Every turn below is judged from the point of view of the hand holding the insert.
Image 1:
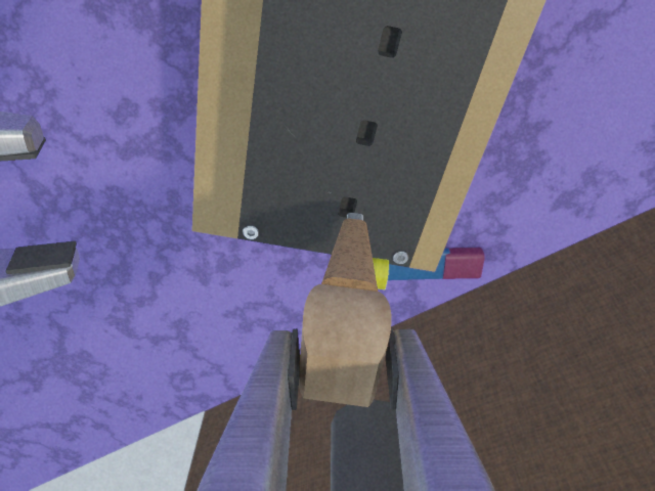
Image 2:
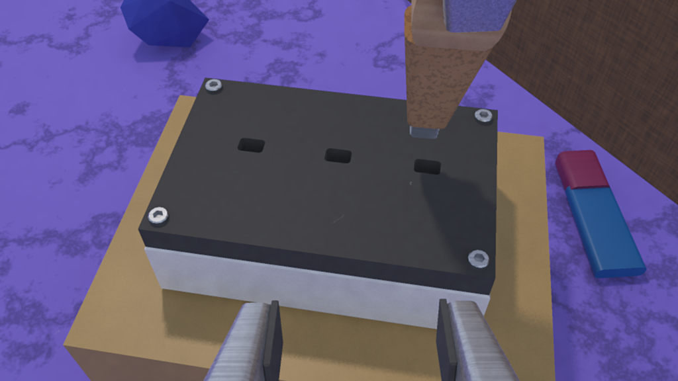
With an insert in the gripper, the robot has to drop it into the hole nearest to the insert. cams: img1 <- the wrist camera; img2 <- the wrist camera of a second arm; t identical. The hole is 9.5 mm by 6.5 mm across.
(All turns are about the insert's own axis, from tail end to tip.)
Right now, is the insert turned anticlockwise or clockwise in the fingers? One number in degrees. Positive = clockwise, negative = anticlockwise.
7
